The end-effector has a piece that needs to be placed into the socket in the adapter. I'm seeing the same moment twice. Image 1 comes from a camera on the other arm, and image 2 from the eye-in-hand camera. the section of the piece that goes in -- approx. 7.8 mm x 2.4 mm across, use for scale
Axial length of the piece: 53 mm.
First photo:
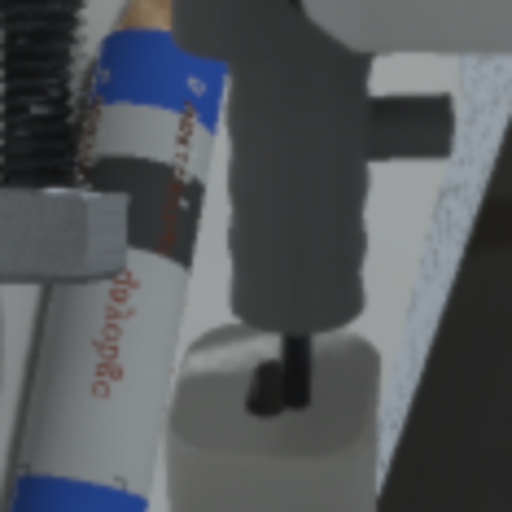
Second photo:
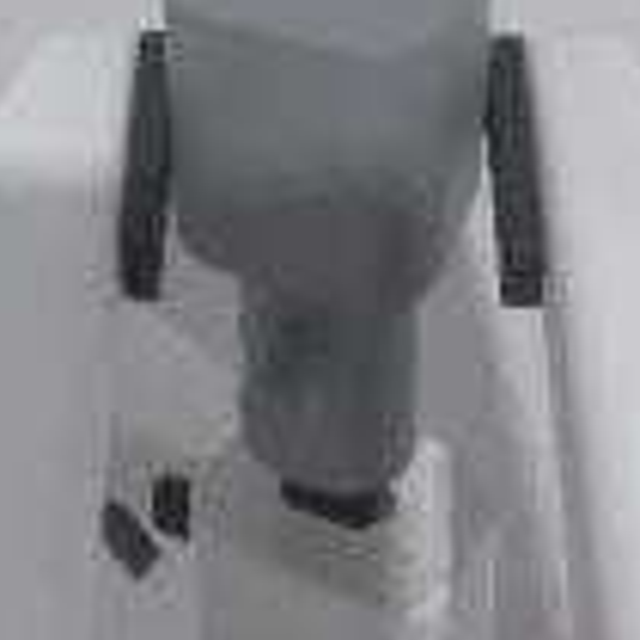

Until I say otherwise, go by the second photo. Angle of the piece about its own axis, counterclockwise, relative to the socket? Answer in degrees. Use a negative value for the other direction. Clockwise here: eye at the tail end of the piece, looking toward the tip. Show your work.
Across its tip, its midline runs from [285, 493] to [372, 522]
Matched to the socket, that would run from [288, 488] to [369, 528]
So it's rolled about 8° counterclockwise
=> 8

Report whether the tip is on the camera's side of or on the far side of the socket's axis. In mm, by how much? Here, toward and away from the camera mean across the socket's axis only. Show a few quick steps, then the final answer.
The second photo: tip at [328, 508], socket at [342, 488]
The first photo: tip at [295, 387], socket at [269, 387]
Let g be the gap along the axis, d the offset away from the second photo's camera, and s the offset to the right in the second photo
s ≈ -1.0 mm
In the second photo it looks -1.4 mm out along the axis: 0.63 g + 0.78 d = -1.4
In the first photo it looks 0.0 mm out along the axis: 0.83 g - 0.2 d + 0.52 s = 0.0
Solving: g = 0.2 mm, d = -1.9 mm
=> 1.9 mm to the camera's side

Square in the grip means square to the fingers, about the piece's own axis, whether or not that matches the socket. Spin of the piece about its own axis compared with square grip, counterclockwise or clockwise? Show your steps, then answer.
Across its tip, its midline runs from [285, 493] to [372, 522]
Square in the fingers, that would run from [282, 506] to [374, 509]
So it's rolled about 20° clockwise
=> Clockwise

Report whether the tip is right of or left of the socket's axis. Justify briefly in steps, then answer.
Tip at [328, 508], socket at [342, 488]
Gap along the axis ≈ 0.2 mm
Pushed straight in, it lands at [328, 509]
Its miss has a component of 13.5 px left
Scale that way ≈ 13.34 px/mm
Offset = 13.5 / 13.34 = 1.0 mm
=> Left

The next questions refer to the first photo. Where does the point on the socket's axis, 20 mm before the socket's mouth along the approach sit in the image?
[266, 171]

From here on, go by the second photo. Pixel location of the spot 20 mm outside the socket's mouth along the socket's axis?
[342, 301]

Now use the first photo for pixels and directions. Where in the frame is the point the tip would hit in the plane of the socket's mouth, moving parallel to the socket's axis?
[295, 388]

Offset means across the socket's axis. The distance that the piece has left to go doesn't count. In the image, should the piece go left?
Yes
